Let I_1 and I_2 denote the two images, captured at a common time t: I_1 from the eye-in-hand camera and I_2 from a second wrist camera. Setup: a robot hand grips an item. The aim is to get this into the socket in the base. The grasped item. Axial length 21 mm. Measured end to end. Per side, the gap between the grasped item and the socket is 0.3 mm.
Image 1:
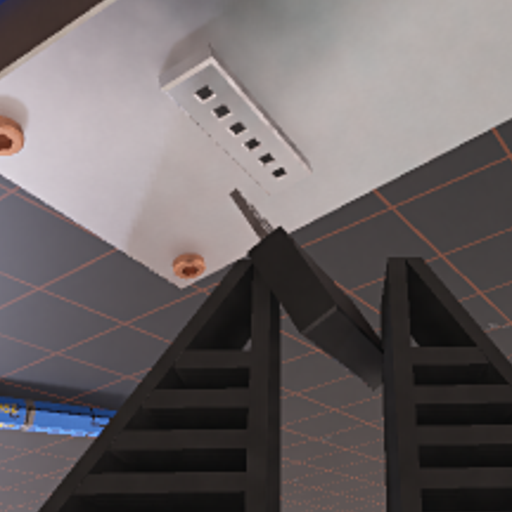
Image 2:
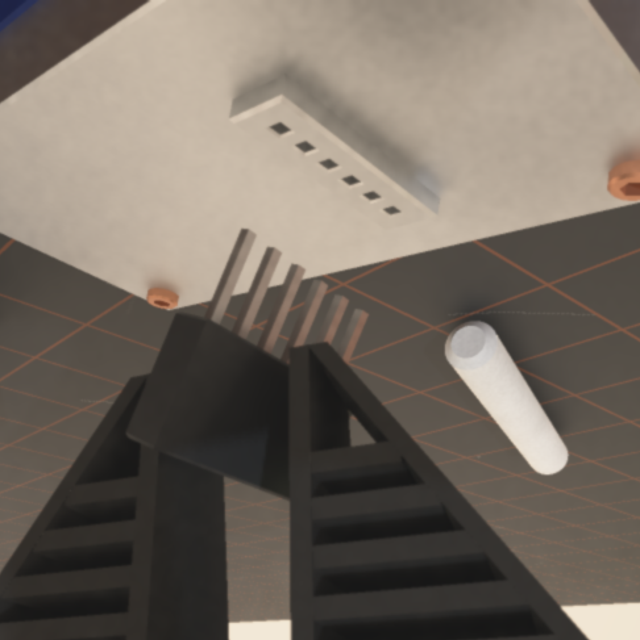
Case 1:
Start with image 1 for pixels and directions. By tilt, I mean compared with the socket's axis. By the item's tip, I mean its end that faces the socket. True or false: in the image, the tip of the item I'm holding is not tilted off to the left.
False
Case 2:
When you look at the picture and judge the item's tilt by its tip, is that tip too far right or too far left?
The tip is too far left.
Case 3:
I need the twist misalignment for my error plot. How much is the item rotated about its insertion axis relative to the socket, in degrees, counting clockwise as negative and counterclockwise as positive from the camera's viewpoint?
-3.1°
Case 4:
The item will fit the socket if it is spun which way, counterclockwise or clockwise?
counterclockwise
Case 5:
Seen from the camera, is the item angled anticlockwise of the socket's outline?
No
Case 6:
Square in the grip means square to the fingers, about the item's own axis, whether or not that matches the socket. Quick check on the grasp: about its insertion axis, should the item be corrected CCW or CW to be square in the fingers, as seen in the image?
CW
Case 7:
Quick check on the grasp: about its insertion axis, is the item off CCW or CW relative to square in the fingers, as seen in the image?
CCW
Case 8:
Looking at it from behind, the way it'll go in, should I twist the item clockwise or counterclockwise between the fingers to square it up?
clockwise
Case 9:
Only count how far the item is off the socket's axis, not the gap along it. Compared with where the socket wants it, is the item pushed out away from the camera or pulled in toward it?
Pushed out
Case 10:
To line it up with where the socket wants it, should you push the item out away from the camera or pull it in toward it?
Pull in
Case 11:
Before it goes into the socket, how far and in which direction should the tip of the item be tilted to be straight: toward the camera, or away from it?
3.0° toward the camera
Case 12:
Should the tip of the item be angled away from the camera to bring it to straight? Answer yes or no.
no
